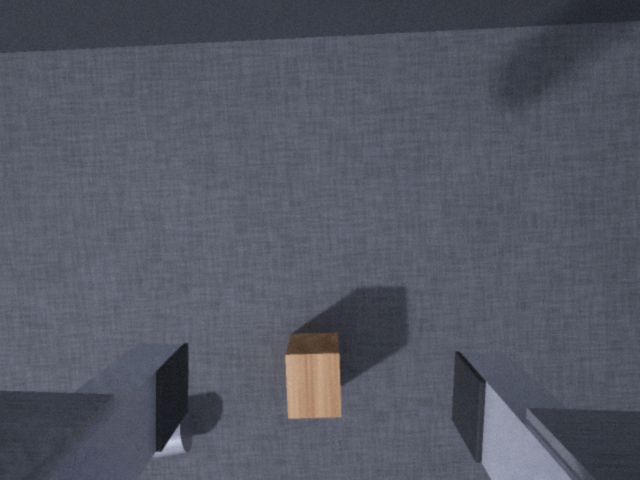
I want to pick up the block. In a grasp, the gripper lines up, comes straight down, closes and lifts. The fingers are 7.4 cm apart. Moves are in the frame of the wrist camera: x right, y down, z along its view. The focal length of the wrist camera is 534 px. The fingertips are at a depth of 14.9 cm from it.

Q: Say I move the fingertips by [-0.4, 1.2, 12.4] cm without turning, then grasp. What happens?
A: It's held firmly, and lifts cleanly.

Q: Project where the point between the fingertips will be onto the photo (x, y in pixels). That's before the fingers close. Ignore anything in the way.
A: [311, 341]

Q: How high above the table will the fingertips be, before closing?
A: 1.3 cm
